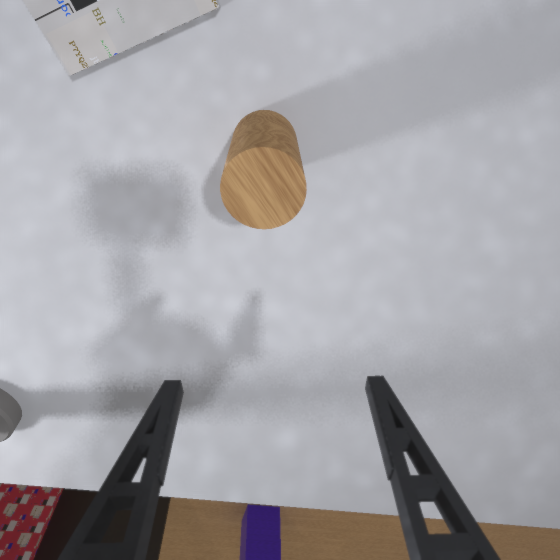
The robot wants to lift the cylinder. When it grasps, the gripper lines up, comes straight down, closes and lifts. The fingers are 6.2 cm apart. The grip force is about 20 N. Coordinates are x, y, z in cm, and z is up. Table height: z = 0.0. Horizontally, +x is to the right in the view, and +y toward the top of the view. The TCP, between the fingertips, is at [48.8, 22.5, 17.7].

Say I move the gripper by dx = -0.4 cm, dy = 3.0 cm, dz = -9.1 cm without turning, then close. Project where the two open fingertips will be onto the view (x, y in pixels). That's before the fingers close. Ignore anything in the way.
[199, 194] and [327, 192]

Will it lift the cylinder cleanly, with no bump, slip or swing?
No

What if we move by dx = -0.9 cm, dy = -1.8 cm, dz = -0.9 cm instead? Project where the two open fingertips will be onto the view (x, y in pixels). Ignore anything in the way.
[171, 398] and [333, 395]

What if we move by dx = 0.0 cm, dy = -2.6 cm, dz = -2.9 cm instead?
[203, 372] and [344, 369]

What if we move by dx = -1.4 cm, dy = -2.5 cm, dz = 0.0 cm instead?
[155, 430] and [320, 426]

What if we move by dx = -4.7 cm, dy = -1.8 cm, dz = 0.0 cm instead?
[59, 420] and [231, 416]
